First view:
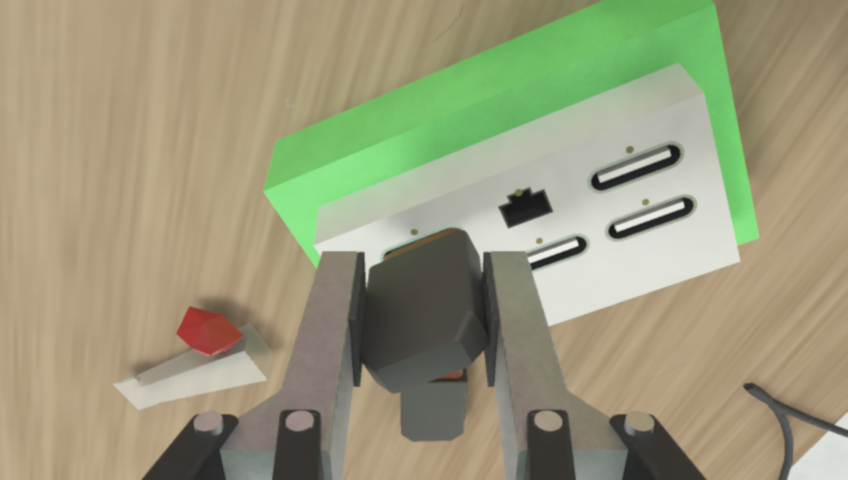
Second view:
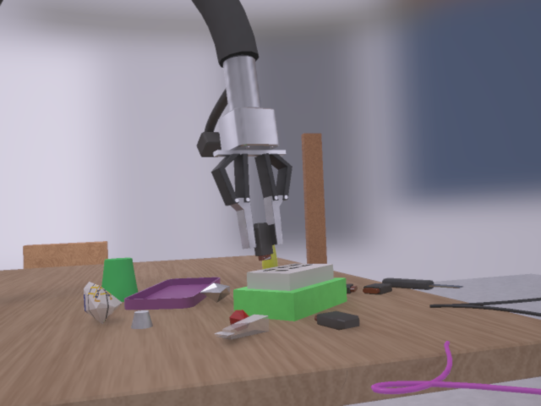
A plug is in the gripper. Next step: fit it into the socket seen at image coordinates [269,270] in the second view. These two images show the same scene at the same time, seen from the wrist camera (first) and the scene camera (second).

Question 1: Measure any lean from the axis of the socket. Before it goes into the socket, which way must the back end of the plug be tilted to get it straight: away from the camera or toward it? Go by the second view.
The back end must be tilted 3.1° toward the camera.
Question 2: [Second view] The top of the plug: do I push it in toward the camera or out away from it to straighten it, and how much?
In toward the camera, 3.1 degrees
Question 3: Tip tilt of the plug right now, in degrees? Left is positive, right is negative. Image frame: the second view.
-5.1°
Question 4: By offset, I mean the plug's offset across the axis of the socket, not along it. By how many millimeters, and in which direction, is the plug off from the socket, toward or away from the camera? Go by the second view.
6.7 mm away from the camera
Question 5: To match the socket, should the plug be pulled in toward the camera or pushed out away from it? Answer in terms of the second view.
Pulled in
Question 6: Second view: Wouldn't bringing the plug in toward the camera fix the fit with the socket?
Yes
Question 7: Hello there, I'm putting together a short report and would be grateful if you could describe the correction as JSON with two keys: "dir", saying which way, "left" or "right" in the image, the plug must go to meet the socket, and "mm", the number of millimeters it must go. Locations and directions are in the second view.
{"dir": "right", "mm": 4.6}
